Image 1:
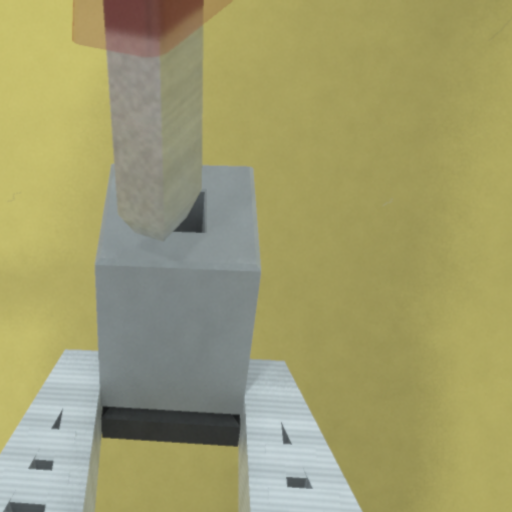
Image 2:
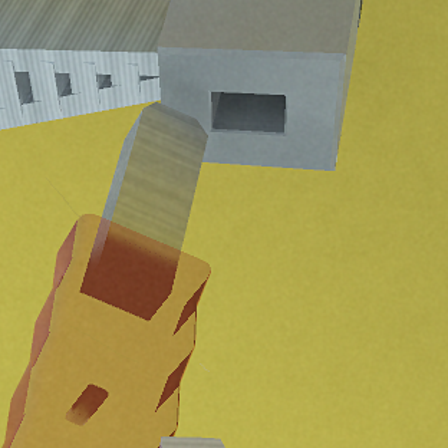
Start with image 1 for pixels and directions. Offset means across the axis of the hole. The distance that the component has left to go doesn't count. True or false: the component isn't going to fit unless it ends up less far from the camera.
False
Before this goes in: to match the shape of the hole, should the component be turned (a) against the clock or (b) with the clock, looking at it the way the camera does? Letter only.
a
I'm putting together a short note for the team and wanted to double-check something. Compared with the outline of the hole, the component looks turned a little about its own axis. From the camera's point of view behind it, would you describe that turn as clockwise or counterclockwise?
Clockwise
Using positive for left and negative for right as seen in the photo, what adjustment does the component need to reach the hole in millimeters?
-1 mm
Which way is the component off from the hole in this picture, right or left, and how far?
Left, 1 mm
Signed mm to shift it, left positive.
-1 mm
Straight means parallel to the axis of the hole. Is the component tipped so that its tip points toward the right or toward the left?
Its tip points toward the right.
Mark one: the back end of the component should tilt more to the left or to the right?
right
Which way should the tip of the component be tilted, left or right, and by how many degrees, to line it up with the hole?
Left, 3 degrees
